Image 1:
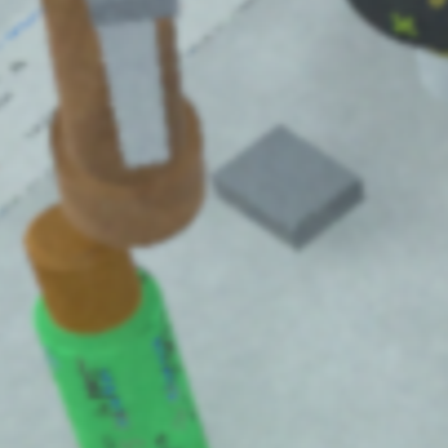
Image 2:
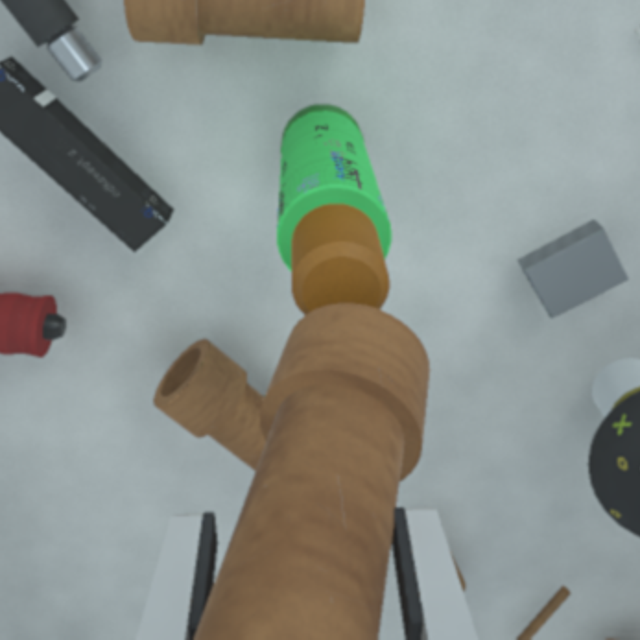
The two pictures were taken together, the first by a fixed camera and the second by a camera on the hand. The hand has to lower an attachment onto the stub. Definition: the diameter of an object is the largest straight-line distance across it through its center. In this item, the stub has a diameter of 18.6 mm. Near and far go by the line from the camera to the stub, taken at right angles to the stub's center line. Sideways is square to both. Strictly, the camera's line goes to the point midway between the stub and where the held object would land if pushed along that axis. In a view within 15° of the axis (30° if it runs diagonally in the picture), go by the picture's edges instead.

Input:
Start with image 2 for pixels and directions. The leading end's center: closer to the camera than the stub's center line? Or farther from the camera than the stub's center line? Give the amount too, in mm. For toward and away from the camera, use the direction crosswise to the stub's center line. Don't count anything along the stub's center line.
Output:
13.3 mm farther
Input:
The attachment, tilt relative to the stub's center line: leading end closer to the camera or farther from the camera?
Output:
closer
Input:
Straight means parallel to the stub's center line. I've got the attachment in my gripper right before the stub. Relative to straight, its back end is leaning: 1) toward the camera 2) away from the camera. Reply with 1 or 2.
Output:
2
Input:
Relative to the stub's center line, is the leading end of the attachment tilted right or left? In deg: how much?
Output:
15.0° right
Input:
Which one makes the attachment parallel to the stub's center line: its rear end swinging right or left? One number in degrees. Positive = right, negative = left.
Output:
15.0
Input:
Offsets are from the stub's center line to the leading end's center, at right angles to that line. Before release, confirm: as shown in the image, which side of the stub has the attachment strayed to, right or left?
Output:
Right
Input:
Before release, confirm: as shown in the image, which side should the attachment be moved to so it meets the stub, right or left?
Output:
Left
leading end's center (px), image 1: (133, 186)
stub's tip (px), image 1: (70, 227)
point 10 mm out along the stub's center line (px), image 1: (57, 189)
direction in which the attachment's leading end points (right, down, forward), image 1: [-0.13, 0.41, 0.90]
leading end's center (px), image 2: (356, 361)
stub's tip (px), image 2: (341, 291)
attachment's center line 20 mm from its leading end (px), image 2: (336, 445)
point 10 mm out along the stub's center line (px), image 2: (345, 321)
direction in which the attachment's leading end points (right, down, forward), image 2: [0.23, -0.46, 0.86]
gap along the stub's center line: 3.7 mm
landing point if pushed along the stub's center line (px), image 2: (355, 350)
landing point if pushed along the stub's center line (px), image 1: (137, 200)
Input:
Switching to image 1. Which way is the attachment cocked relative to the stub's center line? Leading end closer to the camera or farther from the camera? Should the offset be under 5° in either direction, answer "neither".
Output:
farther
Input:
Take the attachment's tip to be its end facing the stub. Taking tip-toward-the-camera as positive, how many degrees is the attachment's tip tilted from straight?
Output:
-14.8 degrees
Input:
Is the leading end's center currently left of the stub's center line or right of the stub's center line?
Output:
right
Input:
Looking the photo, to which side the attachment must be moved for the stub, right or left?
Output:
Left
